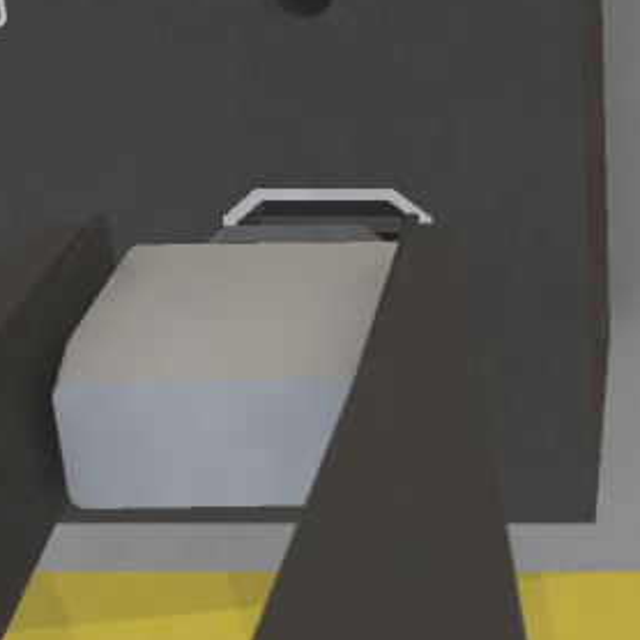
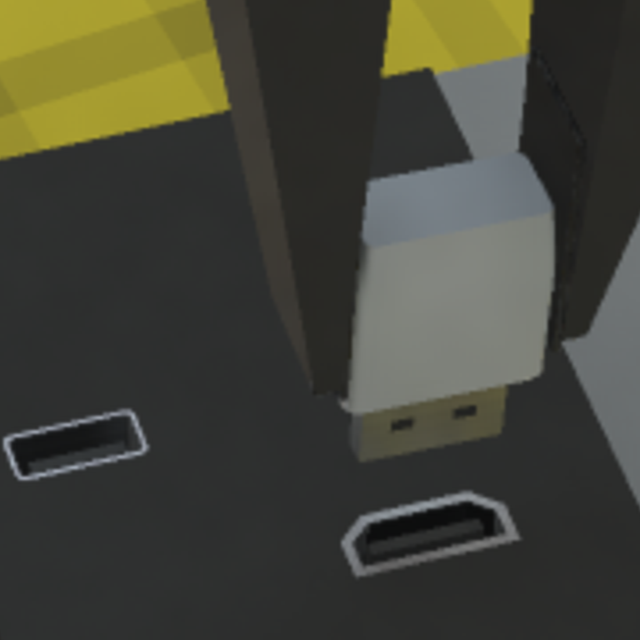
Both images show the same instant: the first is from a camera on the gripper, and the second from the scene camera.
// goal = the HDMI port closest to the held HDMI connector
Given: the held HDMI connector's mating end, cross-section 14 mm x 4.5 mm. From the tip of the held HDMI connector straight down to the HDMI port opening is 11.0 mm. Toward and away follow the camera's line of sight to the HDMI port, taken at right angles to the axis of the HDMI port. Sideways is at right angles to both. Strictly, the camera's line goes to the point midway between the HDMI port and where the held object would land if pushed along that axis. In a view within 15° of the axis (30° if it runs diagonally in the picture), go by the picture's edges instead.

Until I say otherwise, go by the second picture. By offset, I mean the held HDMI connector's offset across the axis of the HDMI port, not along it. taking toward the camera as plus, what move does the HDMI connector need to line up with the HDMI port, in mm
+2.8 mm
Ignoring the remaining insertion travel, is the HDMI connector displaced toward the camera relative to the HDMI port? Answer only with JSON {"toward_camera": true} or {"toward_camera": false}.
{"toward_camera": false}
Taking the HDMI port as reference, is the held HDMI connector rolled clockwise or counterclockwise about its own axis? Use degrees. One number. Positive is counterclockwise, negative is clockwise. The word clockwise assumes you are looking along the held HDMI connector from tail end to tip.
0
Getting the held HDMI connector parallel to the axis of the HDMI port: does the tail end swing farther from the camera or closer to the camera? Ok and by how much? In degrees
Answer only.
4° closer
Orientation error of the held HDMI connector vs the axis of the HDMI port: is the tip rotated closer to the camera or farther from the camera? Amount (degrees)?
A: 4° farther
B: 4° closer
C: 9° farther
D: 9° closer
B
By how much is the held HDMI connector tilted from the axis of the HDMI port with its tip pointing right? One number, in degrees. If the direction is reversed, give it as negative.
0
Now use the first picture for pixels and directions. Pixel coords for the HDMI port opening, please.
x=328, y=228
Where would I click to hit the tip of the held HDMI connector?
x=297, y=252
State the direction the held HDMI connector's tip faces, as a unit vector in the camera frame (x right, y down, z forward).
[-0.03, -0.42, 0.91]
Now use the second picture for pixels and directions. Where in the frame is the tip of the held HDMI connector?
x=422, y=433
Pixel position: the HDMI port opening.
x=426, y=531
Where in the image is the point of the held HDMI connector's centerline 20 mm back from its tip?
x=438, y=280
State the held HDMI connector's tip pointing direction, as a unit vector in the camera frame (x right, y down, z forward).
[0.01, 0.68, 0.73]
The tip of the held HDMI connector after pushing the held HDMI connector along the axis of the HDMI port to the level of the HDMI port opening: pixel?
x=414, y=507
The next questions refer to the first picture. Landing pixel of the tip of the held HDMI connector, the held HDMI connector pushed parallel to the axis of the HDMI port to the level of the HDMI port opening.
x=323, y=192
